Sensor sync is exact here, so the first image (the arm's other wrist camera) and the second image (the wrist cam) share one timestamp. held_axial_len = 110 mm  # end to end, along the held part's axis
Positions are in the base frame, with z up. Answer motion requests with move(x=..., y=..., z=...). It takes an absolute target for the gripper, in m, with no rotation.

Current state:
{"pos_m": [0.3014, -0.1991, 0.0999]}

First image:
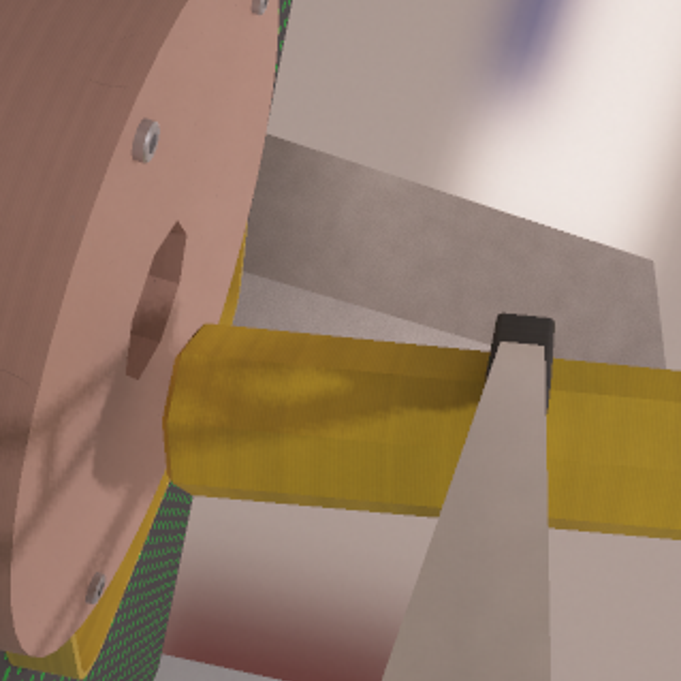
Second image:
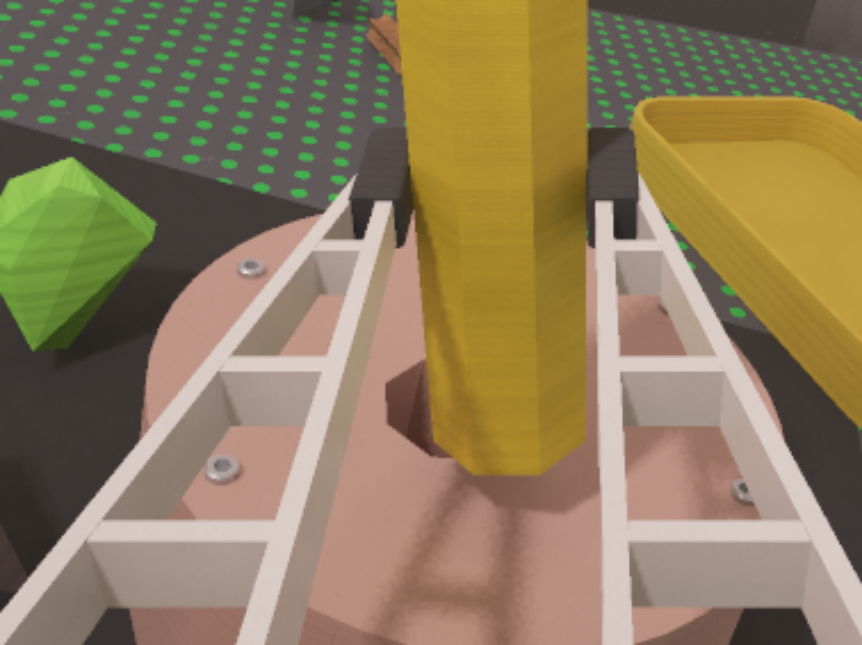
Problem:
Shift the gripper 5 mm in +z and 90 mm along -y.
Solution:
move(x=0.3014, y=-0.2891, z=0.1049)
